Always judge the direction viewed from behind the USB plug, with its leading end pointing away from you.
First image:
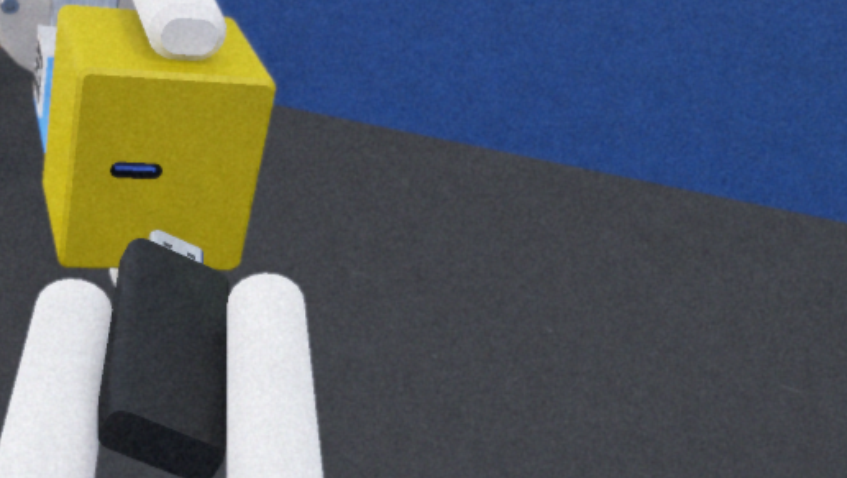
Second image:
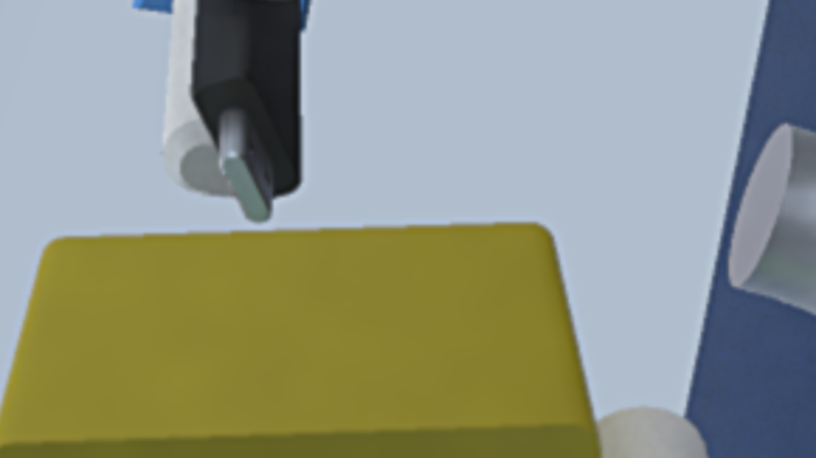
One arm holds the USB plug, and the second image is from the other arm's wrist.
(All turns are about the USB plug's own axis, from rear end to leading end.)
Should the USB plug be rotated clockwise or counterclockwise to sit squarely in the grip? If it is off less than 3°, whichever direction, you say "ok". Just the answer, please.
counterclockwise
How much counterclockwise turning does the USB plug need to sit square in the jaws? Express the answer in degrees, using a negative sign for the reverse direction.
+30
